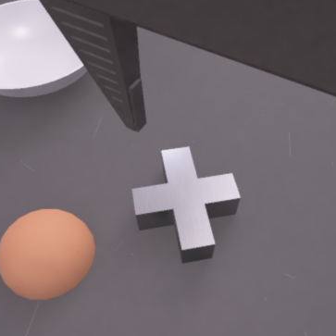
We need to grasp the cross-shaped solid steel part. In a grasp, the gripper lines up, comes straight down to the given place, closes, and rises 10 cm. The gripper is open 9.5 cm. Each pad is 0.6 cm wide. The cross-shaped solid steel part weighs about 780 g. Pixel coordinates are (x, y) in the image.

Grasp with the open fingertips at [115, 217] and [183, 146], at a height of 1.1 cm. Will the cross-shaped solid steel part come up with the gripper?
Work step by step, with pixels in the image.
Way in: clear.
The fingers overlap it by 1.5 cm from their tips.
They meet a corner or a slope.
That's too steep for friction to hold.
Answer: No.
